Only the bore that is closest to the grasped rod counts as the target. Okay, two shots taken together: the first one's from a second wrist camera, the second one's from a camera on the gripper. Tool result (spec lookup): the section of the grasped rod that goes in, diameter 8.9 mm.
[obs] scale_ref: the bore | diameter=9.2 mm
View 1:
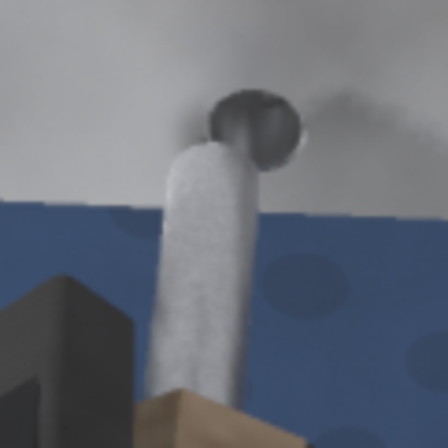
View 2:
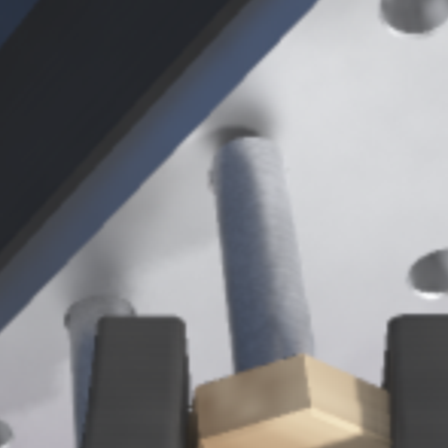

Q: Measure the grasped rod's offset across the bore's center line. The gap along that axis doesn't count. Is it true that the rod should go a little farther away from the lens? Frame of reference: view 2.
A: Yes
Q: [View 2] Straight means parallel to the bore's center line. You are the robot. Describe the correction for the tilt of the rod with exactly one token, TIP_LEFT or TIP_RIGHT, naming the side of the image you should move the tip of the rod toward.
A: TIP_LEFT
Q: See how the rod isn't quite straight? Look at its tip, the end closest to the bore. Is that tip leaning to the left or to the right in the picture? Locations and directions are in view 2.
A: Right
